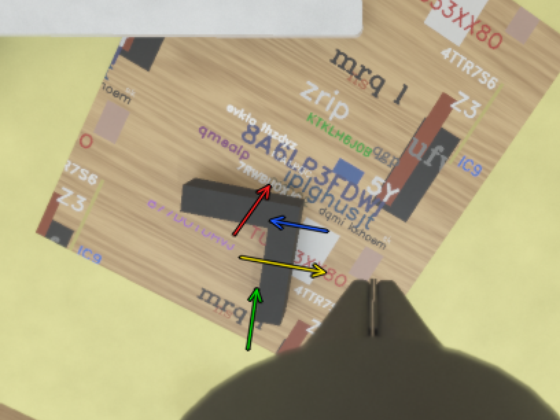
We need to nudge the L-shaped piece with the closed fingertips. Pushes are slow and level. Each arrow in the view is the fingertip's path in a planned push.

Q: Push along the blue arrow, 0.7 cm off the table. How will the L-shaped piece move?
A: It slides, and turns counterclockwise by about 25° (seen from above).
